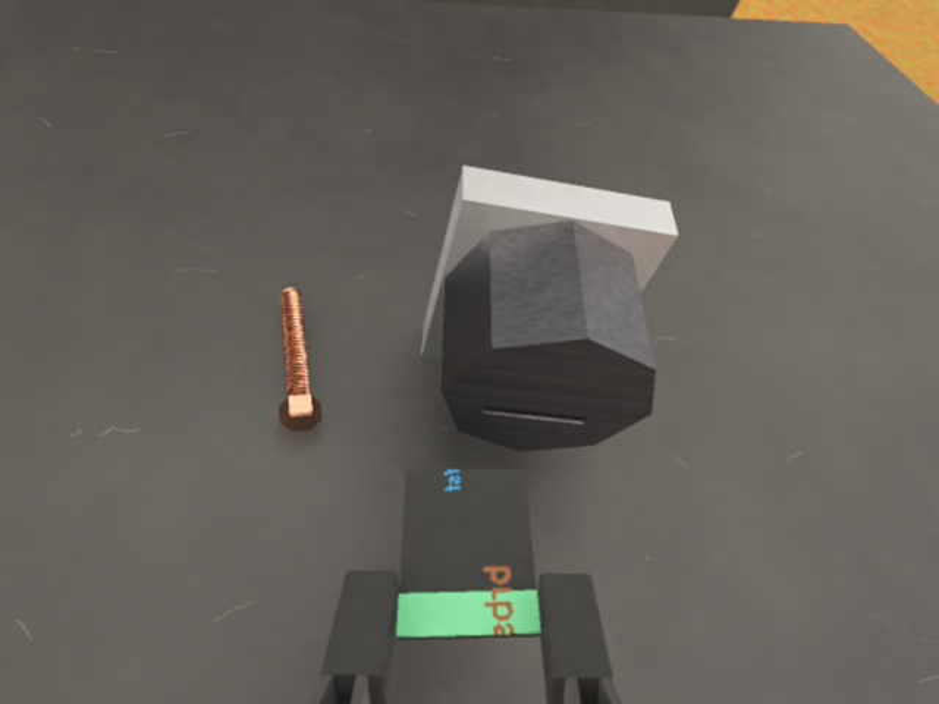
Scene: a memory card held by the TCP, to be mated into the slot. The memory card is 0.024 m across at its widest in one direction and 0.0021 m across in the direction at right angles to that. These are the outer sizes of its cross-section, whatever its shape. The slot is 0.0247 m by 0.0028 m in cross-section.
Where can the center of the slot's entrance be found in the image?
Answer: (535, 414)

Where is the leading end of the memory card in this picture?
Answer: (465, 472)

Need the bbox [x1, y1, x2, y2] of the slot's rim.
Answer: [483, 406, 586, 423]

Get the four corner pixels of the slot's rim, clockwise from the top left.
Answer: (486, 406), (586, 417), (582, 423), (483, 412)

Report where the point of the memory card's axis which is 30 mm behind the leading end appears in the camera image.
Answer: (468, 624)

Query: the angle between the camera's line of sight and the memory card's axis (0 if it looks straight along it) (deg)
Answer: 57.8°

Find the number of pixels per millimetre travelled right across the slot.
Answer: 4.2

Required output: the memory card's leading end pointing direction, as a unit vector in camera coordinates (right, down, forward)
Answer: [-0.03, -0.72, 0.69]

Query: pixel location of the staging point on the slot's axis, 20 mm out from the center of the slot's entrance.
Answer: (540, 494)

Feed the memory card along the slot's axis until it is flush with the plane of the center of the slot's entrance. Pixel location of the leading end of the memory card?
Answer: (466, 385)

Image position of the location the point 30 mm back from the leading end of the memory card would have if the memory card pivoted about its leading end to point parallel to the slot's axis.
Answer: (464, 631)

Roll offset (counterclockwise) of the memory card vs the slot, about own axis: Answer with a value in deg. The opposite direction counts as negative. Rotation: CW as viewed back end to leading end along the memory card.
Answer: 11.9

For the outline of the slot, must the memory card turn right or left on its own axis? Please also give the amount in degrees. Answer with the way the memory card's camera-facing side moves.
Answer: right, 11.9°

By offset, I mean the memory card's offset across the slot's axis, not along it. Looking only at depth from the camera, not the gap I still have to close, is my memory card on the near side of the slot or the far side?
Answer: It's on the near side.

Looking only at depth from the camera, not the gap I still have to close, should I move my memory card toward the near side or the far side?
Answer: Toward the far side.

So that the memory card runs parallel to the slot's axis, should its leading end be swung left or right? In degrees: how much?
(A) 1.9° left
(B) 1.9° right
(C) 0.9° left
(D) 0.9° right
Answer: B

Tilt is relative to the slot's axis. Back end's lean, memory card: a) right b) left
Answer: a

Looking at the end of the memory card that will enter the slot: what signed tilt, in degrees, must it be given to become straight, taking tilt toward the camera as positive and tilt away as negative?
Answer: 7.2°

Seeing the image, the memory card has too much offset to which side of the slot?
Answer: The left

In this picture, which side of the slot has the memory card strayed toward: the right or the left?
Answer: It has strayed toward the left.
